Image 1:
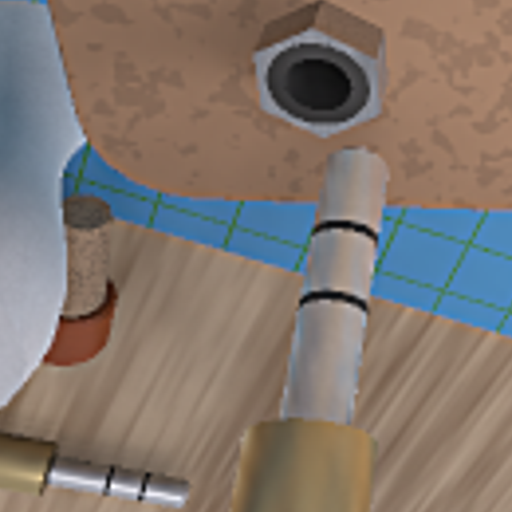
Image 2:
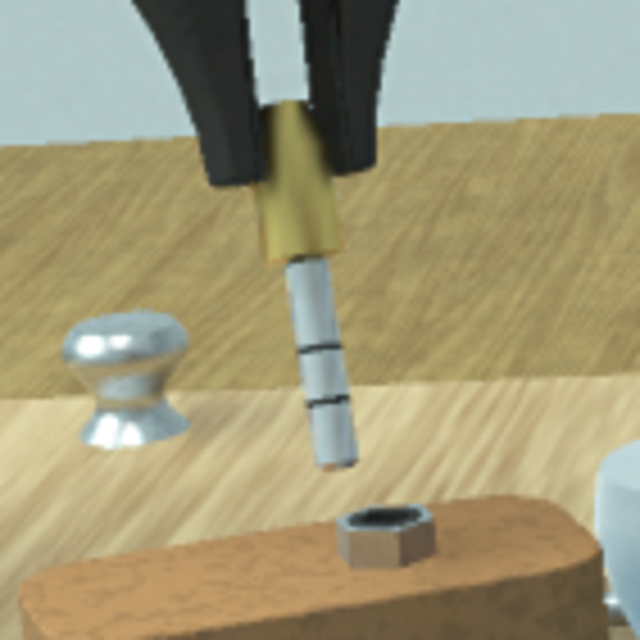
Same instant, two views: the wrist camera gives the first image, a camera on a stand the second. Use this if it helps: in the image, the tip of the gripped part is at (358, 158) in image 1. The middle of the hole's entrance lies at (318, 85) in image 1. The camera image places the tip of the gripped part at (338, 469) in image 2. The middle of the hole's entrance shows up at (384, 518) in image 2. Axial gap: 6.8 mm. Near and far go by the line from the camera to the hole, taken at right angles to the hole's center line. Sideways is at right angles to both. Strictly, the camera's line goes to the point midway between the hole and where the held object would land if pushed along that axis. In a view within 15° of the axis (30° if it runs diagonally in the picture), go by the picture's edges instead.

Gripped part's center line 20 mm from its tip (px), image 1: (328, 338)
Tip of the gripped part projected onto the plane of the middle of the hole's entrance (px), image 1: (368, 117)

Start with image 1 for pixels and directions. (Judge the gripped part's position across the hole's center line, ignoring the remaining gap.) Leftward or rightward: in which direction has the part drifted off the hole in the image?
Rightward

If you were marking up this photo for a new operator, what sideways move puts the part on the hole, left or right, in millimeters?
Left, 5.8 mm
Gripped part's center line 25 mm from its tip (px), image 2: (310, 292)
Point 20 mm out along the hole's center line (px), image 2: (371, 379)
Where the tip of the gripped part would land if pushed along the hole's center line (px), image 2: (343, 516)

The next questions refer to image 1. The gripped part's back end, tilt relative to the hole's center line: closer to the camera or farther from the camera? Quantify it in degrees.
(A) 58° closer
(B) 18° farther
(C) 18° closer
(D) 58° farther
B

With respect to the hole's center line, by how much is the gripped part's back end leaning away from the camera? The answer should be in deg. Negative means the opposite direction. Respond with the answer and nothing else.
18

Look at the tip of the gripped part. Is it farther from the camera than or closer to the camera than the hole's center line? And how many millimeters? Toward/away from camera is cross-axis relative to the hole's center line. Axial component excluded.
2.5 mm farther

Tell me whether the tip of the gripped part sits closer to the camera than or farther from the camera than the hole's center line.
Farther
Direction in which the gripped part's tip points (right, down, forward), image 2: [0.16, 0.99, -0.02]
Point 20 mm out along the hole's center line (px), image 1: (278, 214)

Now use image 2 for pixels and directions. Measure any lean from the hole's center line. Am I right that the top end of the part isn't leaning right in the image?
Yes

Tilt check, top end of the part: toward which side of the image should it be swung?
Right
